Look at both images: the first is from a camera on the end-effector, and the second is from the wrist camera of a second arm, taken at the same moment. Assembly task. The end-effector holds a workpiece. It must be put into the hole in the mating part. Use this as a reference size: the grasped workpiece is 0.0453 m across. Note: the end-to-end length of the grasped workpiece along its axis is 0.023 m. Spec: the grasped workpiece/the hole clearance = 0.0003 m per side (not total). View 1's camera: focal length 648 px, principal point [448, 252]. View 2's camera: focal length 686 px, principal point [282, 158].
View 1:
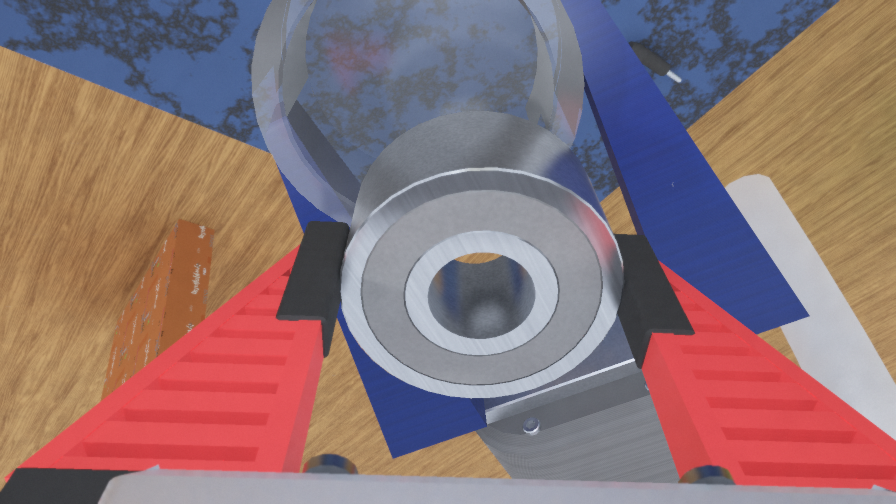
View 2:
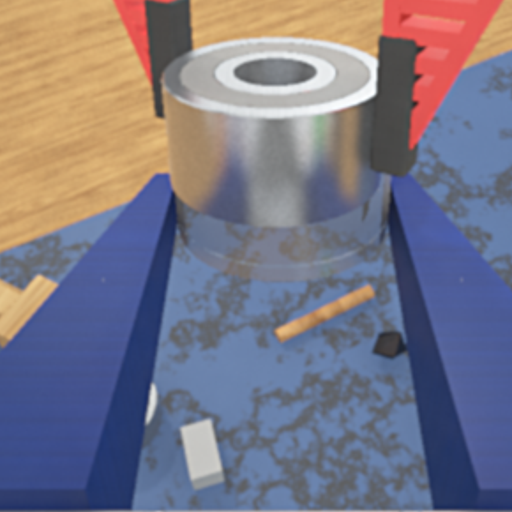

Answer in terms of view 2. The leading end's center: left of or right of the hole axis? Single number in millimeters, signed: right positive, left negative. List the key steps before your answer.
Leading end at [275, 170], hole at [282, 121]
Gap along the axis ≈ 0.1 mm
Pushed straight in, it lands at [275, 170]
Its miss has a component of 6.6 px left
Scale that way ≈ 4.28 px/mm
Offset = 6.6 / 4.28 = 1.5 mm
So: -1.5

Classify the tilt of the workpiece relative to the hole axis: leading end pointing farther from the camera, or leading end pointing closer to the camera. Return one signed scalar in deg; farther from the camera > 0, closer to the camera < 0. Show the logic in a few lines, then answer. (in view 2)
Leading end at [275, 170]
20 mm back along its center line: [275, 83]
If it were straight, that would be at [275, 83]
The difference has a component of 0.0 px farther from the camera
At about 1.77 px/mm, that's 0.0 / 1.77 = 0.0 mm
Its rear end leans asin(0.0 / 20) = 0° that way
So: 0

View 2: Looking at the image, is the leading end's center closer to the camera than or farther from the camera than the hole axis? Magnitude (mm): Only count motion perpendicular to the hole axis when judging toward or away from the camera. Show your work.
View 2: leading end at [275, 170], hole at [282, 121]
View 1: leading end at [475, 225], hole at [418, 103]
Let g be the gap along the axis, d the offset away from view 2's camera, and s the offset to the right in view 2
s ≈ -1.5 mm
In view 2 it looks -10.4 mm out along the axis: 0.91 g + 0.41 d = -10.4
In view 1 it looks 21.4 mm out along the axis: 0.34 g - 0.79 d - 0.5 s = 21.4
Solving: g = 0.3 mm, d = -26.0 mm
So: 26.0 mm closer
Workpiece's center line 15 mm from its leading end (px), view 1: [479, 270]
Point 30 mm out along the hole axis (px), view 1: [412, 184]
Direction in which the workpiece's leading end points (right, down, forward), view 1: [-0.01, -0.54, 0.84]
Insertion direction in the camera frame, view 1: [-0.01, -0.54, 0.84]
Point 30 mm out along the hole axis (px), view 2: [282, 2]
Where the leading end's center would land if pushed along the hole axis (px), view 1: [475, 225]

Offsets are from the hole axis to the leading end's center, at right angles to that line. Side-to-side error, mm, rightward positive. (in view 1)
9.6 mm

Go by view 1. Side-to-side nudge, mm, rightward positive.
-9.6 mm
